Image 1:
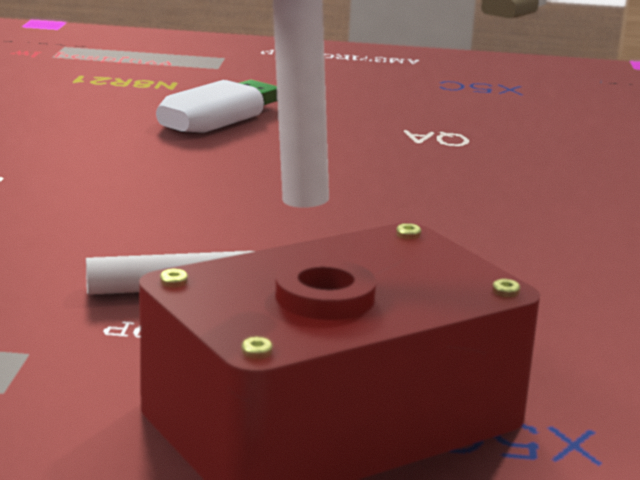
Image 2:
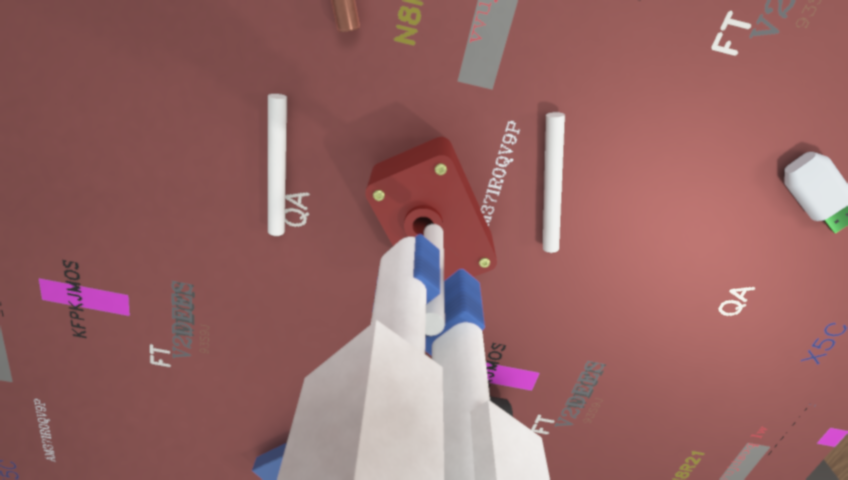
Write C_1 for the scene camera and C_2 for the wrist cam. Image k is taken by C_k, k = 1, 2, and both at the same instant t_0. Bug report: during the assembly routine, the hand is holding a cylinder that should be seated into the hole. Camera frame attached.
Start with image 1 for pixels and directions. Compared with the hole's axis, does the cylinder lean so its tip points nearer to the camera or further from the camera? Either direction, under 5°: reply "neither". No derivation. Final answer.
neither
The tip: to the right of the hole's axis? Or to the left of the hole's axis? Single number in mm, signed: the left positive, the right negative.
3.9
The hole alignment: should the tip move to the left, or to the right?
Right
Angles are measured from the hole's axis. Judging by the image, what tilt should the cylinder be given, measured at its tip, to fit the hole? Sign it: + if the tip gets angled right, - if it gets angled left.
-4.7°
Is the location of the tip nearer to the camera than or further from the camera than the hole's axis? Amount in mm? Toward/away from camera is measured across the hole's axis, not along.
Further, 3.8 mm
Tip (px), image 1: [305, 198]
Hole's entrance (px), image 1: [326, 278]
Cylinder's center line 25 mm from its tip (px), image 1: [299, 47]
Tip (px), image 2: [433, 233]
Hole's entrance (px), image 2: [423, 226]
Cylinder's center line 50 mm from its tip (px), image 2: [431, 297]
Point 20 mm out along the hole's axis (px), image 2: [422, 250]
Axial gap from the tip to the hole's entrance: 12.1 mm
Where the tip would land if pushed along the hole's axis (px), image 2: [433, 219]
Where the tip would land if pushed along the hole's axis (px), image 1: [302, 267]
